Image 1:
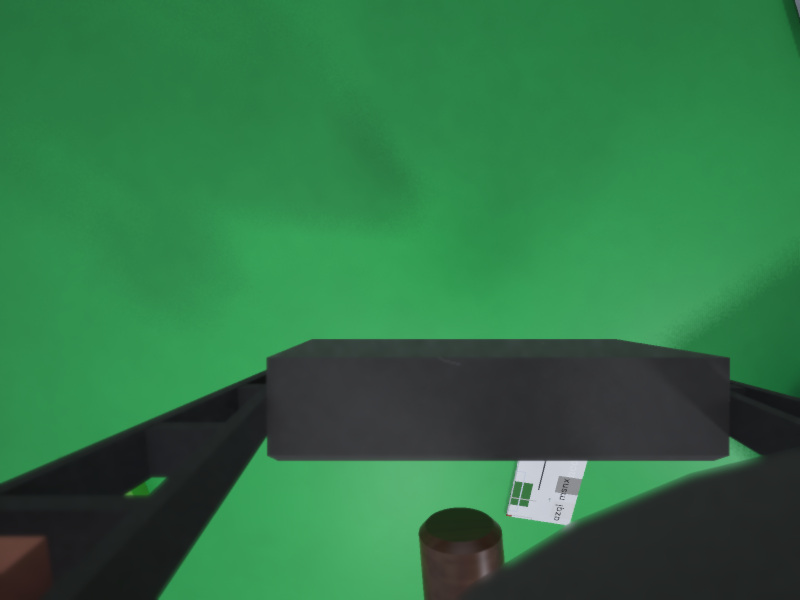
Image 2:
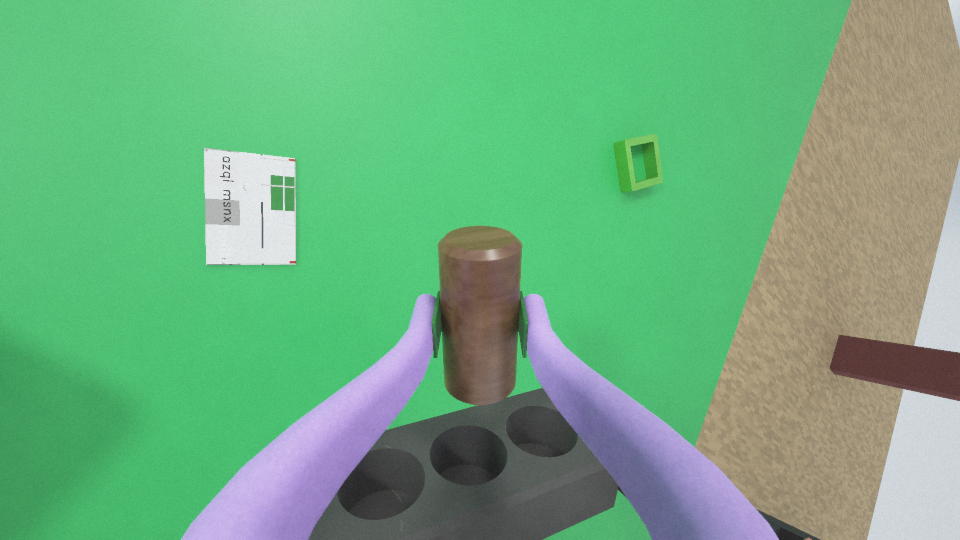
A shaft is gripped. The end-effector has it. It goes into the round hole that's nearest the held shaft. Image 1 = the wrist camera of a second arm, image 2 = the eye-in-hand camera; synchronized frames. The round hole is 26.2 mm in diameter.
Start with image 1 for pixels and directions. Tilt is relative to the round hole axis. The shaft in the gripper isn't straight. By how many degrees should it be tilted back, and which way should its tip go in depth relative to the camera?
2.1°, tip toward the camera
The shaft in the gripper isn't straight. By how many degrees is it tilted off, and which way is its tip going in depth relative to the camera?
2.1°, tip away from the camera
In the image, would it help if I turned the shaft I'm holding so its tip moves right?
Yes
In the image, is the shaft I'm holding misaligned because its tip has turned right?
No
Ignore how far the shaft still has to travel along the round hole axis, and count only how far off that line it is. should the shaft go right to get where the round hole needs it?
yes
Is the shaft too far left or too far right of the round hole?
left
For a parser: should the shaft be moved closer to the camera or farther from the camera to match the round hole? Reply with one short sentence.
It should be moved closer to the camera.
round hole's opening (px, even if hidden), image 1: [471, 431]
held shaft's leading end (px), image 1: [459, 523]
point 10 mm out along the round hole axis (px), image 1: [471, 468]
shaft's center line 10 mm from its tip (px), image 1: [462, 560]
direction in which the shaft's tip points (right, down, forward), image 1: [-0.08, -1.00, 0.04]
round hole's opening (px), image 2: [468, 452]
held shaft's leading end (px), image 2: [480, 384]
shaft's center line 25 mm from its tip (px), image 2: [480, 317]
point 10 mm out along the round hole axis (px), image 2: [470, 428]
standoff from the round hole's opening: 25.8 mm
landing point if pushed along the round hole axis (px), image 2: [476, 447]
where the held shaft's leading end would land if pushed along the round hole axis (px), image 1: [459, 430]
